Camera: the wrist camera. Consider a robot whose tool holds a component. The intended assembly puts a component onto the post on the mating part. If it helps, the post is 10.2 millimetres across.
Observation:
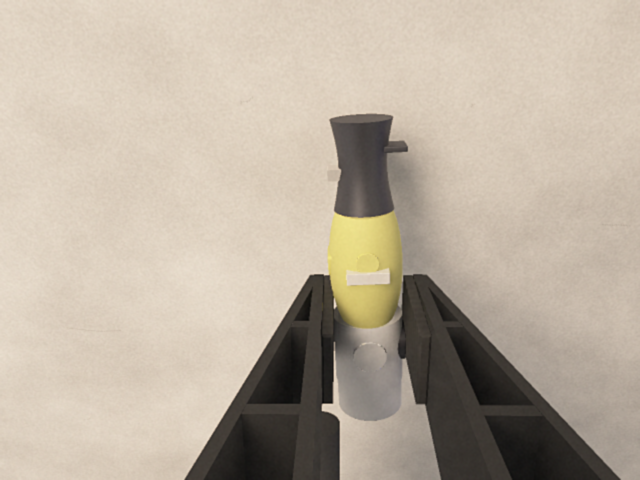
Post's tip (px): (319,423)
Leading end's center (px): (370,402)
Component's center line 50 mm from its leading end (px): (364,216)
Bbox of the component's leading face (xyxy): [339, 384, 401, 421]
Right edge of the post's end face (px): (340,424)
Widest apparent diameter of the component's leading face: 62 px
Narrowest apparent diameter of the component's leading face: 38 px
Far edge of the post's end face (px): (320,410)
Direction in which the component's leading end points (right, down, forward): [0.06, 0.94, 0.34]
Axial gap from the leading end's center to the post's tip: 3 mm

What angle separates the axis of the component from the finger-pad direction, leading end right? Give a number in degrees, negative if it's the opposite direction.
3

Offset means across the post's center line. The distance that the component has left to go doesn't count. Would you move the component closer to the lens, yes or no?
Yes

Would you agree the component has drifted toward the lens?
No

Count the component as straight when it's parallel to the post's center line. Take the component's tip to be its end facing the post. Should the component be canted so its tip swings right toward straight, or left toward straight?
Left

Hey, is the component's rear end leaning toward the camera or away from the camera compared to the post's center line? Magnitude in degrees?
0 degrees

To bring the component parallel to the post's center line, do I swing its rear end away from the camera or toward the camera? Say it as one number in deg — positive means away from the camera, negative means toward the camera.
0
